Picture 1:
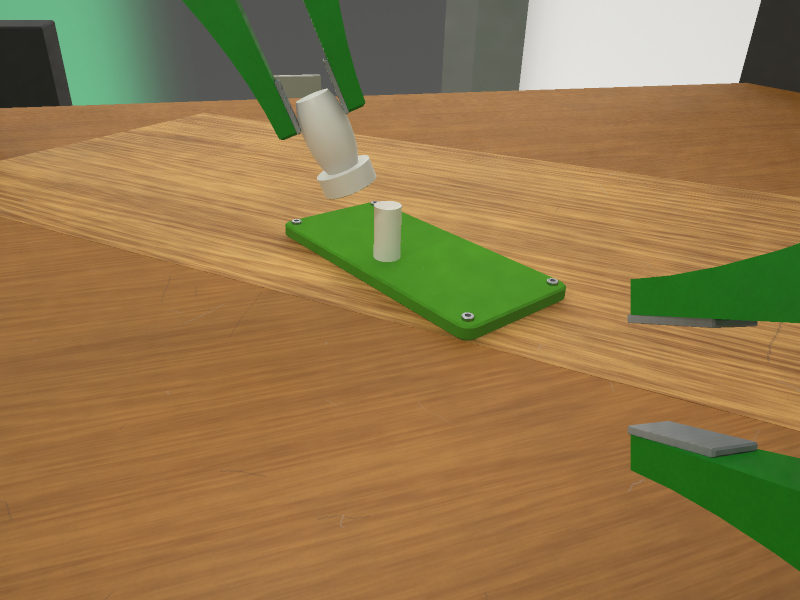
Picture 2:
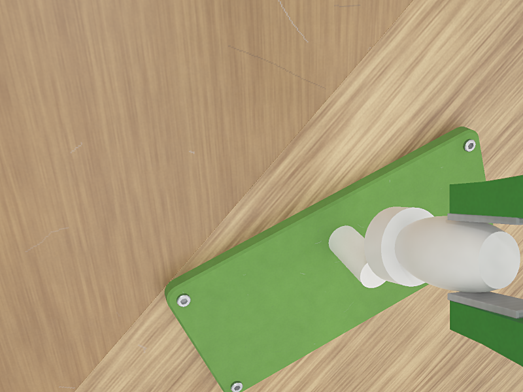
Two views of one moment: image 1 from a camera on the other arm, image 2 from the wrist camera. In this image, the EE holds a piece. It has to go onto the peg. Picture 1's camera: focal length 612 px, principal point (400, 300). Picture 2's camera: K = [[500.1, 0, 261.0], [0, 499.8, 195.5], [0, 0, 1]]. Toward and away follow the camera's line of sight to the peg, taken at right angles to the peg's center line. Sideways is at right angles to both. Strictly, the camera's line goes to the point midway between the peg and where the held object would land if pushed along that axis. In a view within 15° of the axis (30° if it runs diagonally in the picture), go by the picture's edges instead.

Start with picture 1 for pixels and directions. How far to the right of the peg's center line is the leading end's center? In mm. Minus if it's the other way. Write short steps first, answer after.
Leading end at (351, 186), peg at (387, 205)
Gap along the axis ≈ 9.2 mm
Pushed straight on, it lands at (351, 208)
Its miss has a component of 36.6 px to the left
Scale that way ≈ 2.45 px/mm
Offset = 36.6 / 2.45 = 14.9 mm
Final answer: -14.9

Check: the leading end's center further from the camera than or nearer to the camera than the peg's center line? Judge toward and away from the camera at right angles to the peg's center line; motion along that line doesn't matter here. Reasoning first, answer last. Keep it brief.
Picture 1: leading end at (351, 186), peg at (387, 205)
Picture 2: leading end at (394, 244), peg at (375, 272)
Let g be the gap along the axis, d the offset away from picture 1's camera, and s the offset to the right in picture 1
s ≈ -15.0 mm
In picture 1 it looks 7.0 mm out along the axis: 0.95 g + 0.33 d + 0.01 s = 7.0
In picture 2 it looks -9.9 mm across the axis (down is positive): -0.54 d + 0.84 s = -9.9
Solving: g = 9.3 mm, d = -5.0 mm
Final answer: nearer

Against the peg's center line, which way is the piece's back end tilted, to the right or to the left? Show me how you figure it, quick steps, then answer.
Leading end at (351, 186)
30 mm back along its center line: (320, 114)
If it were straight, that would be at (350, 109)
The difference has a component of 30.3 px to the left
At about 2.67 px/mm, that's 30.3 / 2.67 = 11.3 mm
Its back end leans asin(11.3 / 30) = 22° that way, so its leading end points to the right
Final answer: left
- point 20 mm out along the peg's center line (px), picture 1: (388, 157)
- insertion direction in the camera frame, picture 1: [-0.03, 0.88, 0.47]
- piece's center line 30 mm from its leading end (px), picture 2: (474, 256)
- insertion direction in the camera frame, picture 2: [-0.32, -0.38, 0.87]
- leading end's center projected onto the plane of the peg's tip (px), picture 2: (378, 230)

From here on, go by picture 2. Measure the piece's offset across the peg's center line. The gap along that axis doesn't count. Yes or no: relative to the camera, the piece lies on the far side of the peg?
No

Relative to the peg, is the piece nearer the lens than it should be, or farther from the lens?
Nearer
